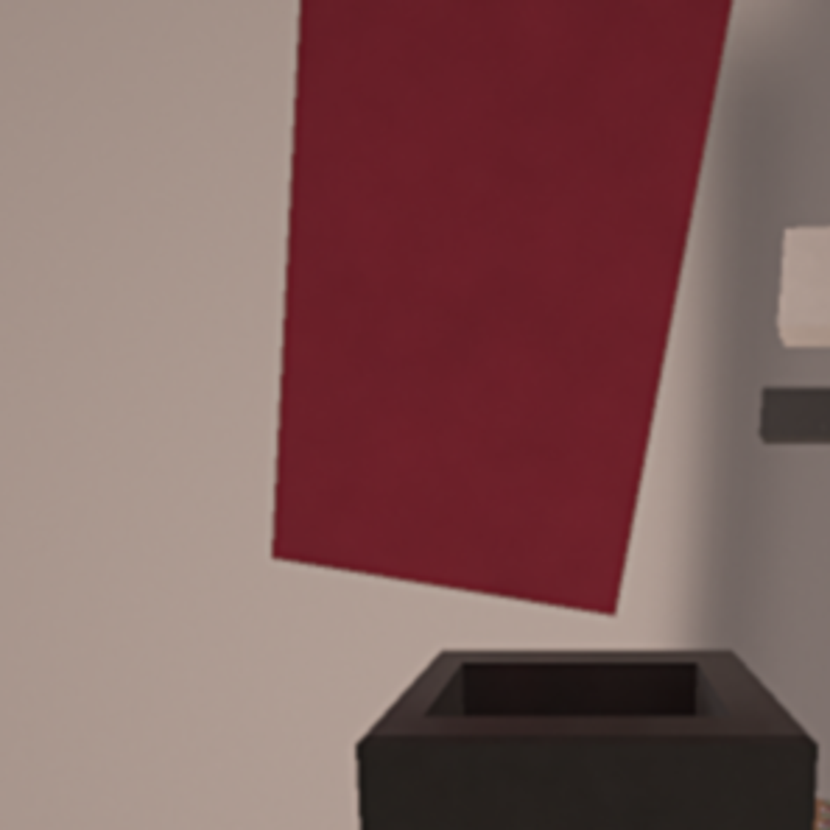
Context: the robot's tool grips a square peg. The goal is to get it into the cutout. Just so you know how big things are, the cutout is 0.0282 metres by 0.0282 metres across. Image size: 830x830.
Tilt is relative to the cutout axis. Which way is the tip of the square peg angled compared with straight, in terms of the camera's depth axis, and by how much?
Away from the camera, 11°

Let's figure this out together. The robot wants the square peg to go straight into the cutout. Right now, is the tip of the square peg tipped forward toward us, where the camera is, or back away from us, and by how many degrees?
Back away from us, 11 degrees.

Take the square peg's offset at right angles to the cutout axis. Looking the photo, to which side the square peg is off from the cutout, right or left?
Left

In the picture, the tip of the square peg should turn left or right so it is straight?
right

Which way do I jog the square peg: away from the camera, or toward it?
away

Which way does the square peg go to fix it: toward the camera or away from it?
Away from the camera, 9.6 mm.

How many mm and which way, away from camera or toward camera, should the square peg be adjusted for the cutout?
9.6 mm away from the camera.
